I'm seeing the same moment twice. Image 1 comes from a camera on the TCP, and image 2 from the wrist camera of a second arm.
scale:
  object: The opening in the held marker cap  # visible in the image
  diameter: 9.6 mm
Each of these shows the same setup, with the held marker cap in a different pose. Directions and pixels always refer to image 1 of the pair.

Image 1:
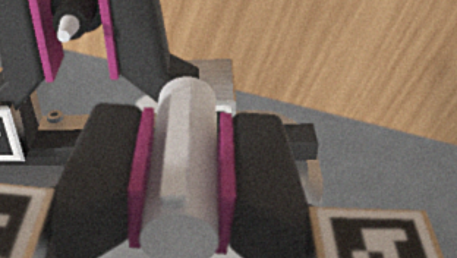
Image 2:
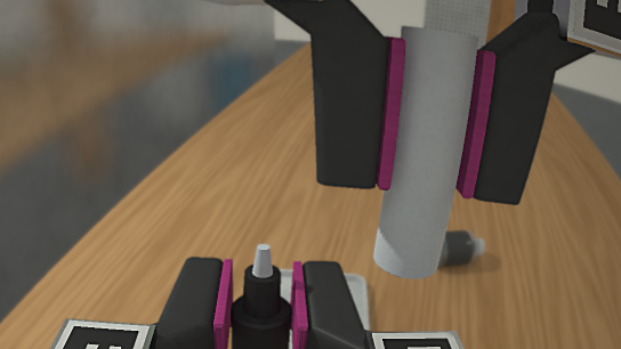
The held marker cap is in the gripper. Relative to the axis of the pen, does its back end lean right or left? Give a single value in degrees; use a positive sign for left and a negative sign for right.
0

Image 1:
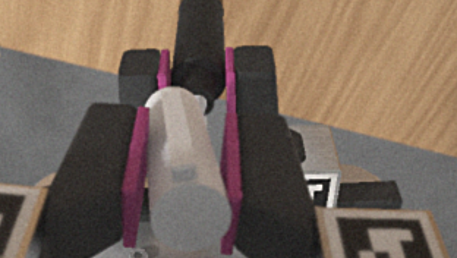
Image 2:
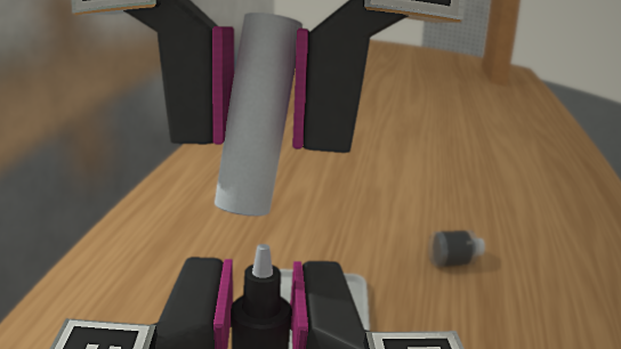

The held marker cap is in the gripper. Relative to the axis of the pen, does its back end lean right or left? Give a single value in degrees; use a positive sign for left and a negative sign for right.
-7

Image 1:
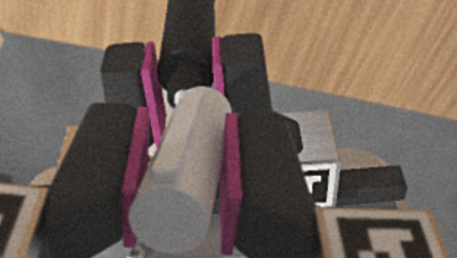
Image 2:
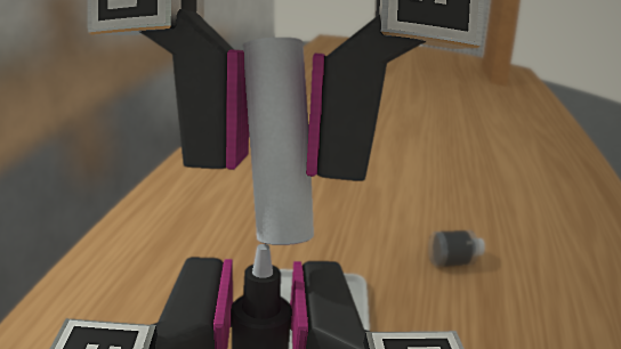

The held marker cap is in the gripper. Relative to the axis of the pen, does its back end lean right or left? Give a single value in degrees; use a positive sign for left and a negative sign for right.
7

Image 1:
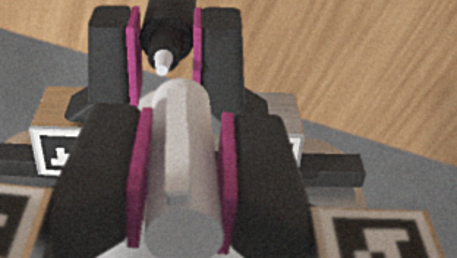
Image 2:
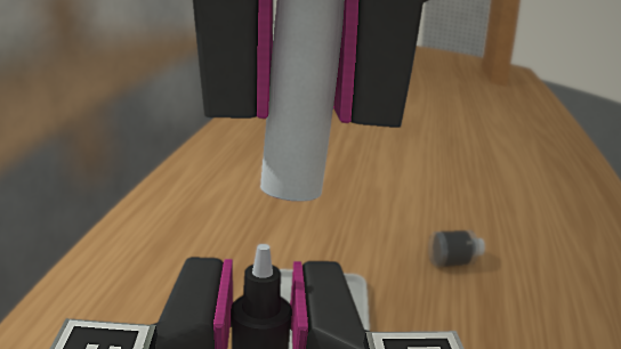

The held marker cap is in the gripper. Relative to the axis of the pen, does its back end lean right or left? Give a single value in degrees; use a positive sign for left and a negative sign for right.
-3

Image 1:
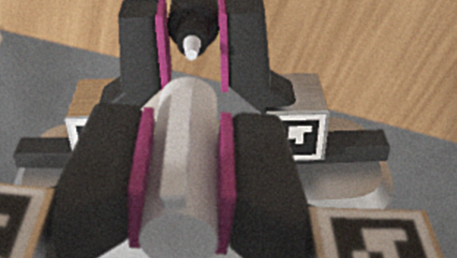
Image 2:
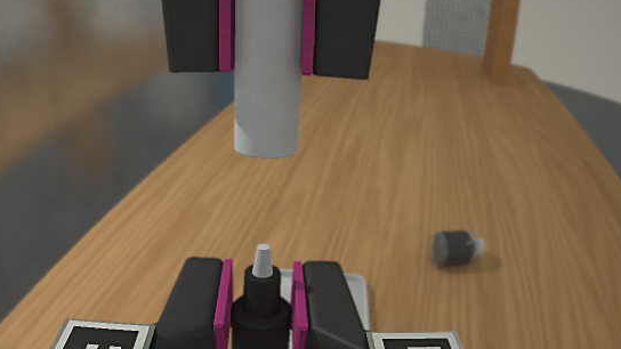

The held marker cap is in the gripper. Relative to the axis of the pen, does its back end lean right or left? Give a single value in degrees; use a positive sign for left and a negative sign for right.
0
